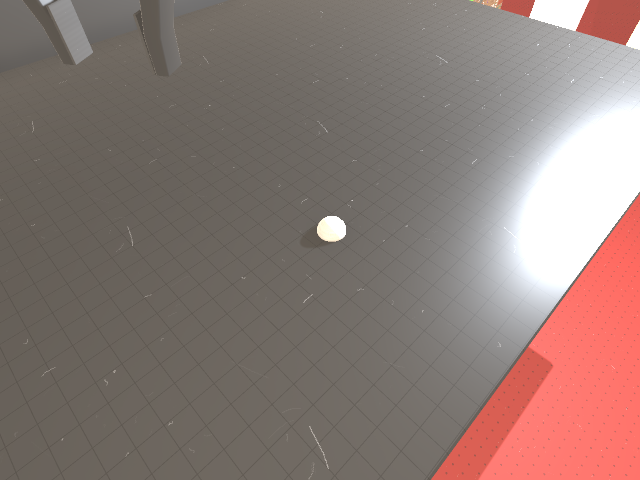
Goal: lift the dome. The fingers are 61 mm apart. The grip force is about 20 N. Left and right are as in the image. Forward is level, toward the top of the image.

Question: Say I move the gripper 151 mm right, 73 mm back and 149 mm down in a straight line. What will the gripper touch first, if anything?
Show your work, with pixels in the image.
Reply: Path of the gripper's tip: (122, 63) to (329, 267)
Height above the table: 173 mm to 24 mm
Nothing is in the way.
Answer: Nothing
